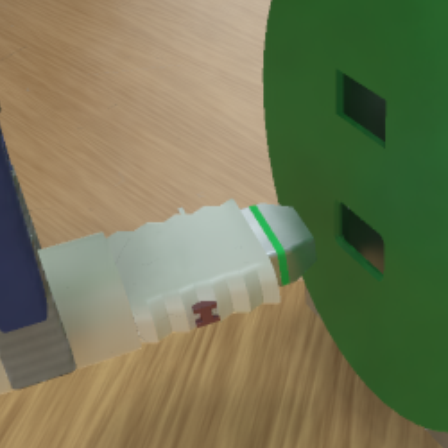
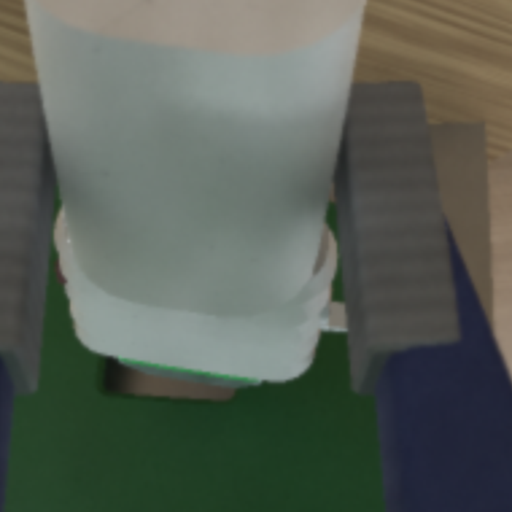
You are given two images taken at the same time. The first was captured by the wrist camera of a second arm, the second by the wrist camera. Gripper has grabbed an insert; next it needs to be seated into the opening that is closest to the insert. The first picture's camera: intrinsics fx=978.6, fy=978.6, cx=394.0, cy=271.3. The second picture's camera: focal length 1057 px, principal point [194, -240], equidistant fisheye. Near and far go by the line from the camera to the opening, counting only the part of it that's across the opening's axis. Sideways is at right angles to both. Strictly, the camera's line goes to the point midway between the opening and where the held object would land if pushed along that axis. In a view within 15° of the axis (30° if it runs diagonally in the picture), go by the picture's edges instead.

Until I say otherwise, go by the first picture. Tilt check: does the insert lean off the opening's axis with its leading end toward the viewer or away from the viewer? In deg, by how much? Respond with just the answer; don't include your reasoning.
10° toward
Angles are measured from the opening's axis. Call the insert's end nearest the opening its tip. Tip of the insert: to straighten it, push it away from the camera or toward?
Away
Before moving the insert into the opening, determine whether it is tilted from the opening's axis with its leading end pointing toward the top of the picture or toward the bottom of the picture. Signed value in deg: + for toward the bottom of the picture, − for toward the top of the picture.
-2
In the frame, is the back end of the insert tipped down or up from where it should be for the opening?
down
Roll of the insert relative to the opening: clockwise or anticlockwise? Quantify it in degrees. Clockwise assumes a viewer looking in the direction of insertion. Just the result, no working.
4° clockwise
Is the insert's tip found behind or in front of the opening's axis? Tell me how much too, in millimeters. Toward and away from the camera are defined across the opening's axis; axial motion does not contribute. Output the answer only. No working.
3.7 mm behind
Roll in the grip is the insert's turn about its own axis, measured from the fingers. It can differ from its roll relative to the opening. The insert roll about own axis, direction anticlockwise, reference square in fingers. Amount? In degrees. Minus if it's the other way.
-10
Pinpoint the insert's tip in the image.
[304, 233]
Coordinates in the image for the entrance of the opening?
[358, 239]
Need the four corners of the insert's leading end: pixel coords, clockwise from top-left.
[291, 205], [314, 237], [317, 262], [295, 229]
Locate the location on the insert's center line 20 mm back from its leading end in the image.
[215, 260]
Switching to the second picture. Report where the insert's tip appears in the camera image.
[194, 360]
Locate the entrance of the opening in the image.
[169, 365]
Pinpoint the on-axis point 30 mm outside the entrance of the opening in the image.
[132, 307]
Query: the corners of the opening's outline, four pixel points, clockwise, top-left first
[108, 331], [239, 339], [233, 399], [100, 389]
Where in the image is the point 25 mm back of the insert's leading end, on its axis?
[194, 287]
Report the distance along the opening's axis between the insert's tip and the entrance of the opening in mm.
10.4 mm
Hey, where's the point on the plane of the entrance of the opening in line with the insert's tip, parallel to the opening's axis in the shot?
[204, 377]
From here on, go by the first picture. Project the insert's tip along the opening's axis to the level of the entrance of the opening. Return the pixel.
[346, 222]
